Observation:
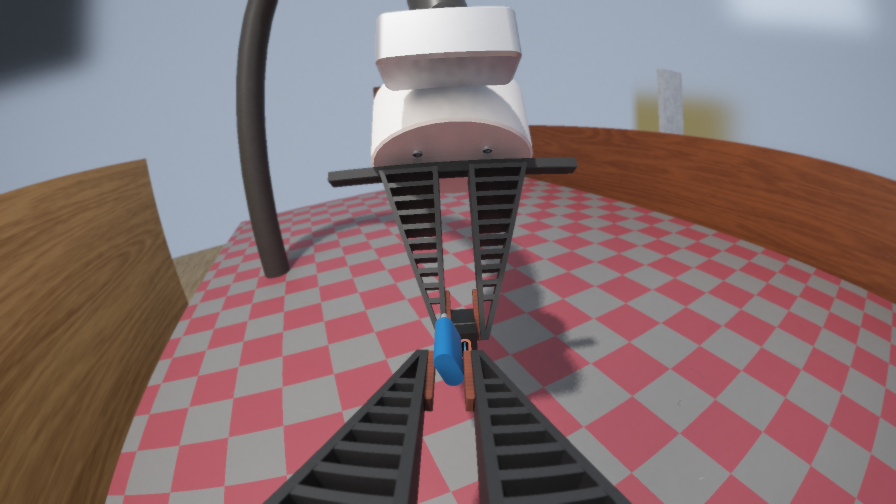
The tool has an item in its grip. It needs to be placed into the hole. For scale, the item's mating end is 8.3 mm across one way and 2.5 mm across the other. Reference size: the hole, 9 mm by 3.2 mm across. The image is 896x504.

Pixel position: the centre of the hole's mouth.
[465, 349]
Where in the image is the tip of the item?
[447, 322]
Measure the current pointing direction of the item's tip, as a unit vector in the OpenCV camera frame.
[-0.01, -0.27, 0.96]
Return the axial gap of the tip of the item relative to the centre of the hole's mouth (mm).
13 mm
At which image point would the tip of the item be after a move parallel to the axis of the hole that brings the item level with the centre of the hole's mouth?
[447, 306]
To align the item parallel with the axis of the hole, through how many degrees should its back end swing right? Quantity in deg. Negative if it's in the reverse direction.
-0.2
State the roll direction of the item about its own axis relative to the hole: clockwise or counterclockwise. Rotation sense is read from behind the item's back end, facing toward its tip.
counterclockwise
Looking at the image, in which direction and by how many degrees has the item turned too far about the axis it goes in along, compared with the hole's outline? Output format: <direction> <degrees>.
counterclockwise 23.3
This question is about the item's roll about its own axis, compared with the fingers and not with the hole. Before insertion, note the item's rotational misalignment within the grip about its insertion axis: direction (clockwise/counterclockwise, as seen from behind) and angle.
Counterclockwise, 27.0°
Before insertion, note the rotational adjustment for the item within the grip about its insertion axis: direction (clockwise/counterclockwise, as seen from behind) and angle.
Clockwise, 27.0°
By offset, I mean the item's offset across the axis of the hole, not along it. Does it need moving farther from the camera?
Yes.
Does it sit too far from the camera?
No.
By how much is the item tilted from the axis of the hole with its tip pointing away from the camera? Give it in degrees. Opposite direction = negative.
2.3
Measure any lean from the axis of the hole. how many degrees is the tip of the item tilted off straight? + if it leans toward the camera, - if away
-2.3°
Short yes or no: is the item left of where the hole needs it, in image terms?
Yes
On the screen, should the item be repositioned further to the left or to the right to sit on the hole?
It should be repositioned further to the right.
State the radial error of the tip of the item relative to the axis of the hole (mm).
22 mm
